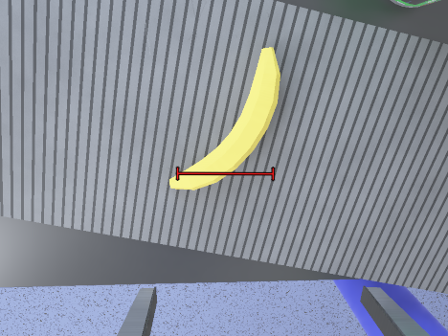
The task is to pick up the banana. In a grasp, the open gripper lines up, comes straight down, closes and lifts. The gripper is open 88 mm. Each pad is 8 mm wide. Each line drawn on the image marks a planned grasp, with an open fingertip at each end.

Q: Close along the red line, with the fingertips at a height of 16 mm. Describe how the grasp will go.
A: It slips out of the fingers as they lift.
